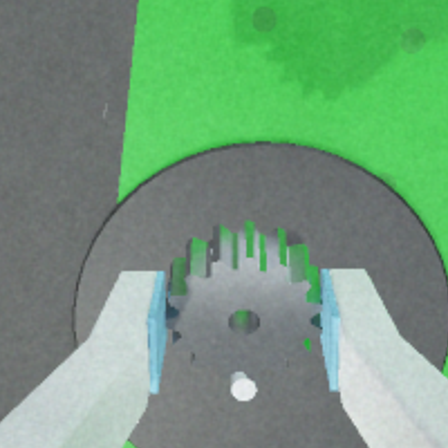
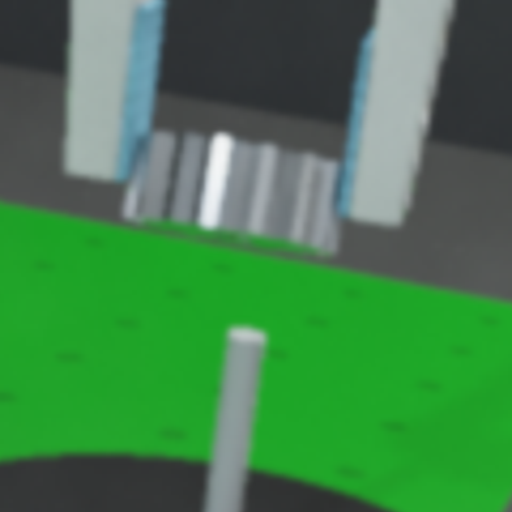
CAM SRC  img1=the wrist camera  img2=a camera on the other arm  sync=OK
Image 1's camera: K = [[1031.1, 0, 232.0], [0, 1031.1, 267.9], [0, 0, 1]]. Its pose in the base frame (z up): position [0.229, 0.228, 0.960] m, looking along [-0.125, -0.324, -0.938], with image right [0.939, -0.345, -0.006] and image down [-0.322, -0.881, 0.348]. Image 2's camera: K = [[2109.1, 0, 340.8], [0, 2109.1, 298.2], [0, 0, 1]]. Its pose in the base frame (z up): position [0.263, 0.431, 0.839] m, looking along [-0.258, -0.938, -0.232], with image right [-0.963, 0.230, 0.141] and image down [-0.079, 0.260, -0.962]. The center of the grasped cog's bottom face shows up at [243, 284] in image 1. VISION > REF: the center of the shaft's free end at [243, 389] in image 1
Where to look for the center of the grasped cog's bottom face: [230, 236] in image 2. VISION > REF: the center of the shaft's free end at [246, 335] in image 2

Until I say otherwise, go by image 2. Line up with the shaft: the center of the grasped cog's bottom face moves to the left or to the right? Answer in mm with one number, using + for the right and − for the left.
4

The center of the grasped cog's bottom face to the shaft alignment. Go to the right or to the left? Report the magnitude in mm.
4 mm right

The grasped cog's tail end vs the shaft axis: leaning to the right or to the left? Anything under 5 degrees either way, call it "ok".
ok

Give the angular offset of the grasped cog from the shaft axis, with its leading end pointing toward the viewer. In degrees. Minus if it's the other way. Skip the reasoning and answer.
16

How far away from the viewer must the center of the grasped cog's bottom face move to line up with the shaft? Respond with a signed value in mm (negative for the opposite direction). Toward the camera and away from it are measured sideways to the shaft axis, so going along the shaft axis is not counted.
33
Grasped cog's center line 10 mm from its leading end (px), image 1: [244, 317]
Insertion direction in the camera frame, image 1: [0.01, -0.35, 0.94]
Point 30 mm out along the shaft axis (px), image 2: [273, 140]
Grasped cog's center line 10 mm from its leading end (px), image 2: [242, 162]
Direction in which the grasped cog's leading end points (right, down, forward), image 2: [-0.17, 0.99, -0.05]
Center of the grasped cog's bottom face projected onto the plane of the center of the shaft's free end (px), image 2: [209, 392]
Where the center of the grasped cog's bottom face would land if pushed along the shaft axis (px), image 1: [243, 246]

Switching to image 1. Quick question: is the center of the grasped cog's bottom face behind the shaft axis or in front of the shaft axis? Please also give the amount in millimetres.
33 mm in front
